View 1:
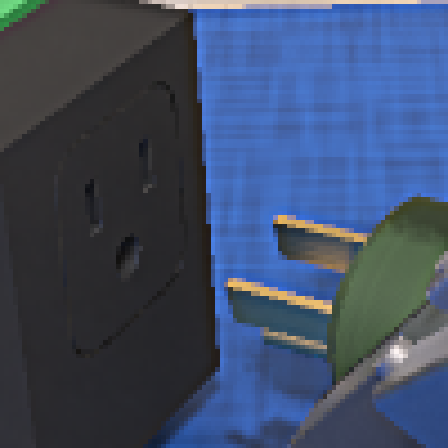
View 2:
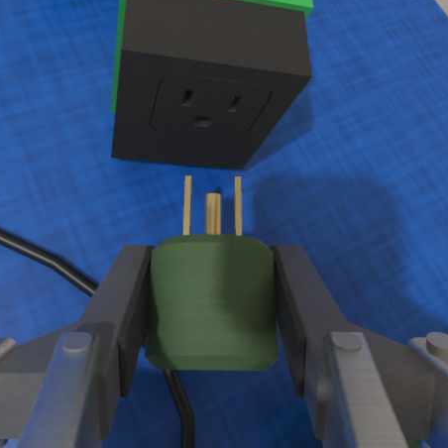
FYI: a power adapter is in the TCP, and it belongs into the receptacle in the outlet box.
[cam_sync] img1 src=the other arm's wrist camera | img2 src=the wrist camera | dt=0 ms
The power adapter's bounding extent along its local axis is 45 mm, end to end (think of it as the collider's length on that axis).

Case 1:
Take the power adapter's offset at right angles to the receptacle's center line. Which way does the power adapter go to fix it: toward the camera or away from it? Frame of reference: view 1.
Toward the camera, 8 mm.

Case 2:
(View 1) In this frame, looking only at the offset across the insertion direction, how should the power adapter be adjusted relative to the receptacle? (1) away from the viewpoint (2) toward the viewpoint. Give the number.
2

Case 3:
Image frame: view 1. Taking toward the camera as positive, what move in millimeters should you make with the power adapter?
8 mm

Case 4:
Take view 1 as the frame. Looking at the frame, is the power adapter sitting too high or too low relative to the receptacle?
Too low

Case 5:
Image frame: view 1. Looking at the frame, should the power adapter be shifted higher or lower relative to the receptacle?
Higher

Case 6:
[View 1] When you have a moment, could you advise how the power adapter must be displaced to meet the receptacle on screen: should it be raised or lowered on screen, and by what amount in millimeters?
Raised, 5 mm

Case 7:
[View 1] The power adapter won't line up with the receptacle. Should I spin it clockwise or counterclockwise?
Spin it 13.5° clockwise.

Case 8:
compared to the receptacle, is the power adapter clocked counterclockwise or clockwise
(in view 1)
counterclockwise
